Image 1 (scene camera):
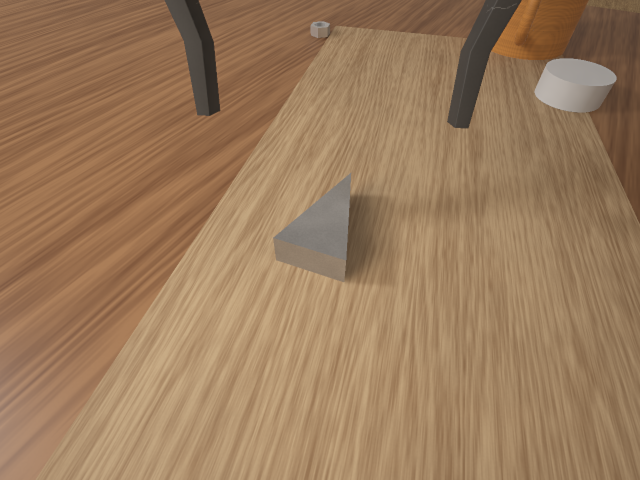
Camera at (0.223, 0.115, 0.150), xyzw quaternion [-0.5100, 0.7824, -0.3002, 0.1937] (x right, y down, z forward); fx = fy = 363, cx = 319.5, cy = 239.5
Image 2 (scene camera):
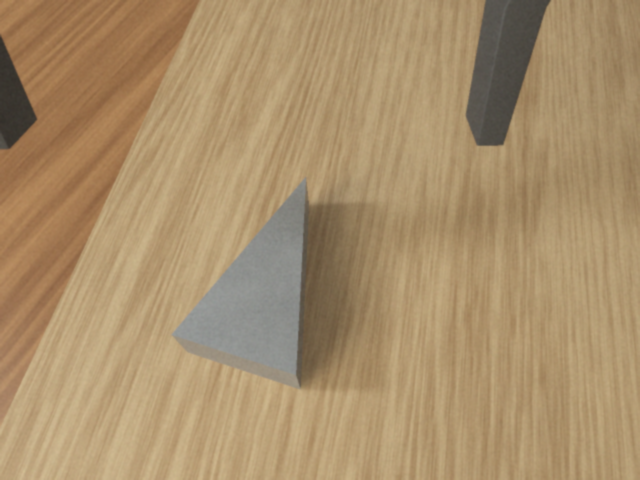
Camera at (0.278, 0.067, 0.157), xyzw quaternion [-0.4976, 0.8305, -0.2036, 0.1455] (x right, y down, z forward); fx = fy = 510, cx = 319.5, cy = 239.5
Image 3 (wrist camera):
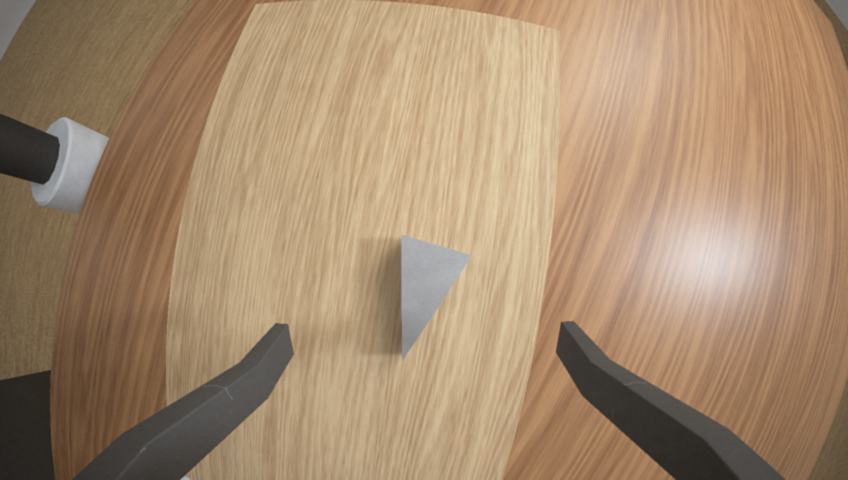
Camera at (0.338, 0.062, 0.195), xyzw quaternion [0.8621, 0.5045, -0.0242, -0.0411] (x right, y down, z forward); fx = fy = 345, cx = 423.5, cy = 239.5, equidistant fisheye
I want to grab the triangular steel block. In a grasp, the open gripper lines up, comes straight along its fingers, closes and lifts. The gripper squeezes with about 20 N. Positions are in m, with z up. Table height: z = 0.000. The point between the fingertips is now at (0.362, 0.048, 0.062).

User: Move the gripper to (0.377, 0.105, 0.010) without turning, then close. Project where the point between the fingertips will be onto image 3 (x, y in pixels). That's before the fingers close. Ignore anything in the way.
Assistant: (526, 295)

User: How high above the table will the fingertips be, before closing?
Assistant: 0.010 m

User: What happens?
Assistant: A finger hits the triangular steel block on the way in.

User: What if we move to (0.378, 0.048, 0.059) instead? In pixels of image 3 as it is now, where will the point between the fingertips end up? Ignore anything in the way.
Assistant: (444, 375)

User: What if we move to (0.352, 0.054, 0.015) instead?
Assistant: (424, 303)

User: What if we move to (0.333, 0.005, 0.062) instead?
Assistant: (298, 329)

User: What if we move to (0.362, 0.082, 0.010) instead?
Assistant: (479, 292)
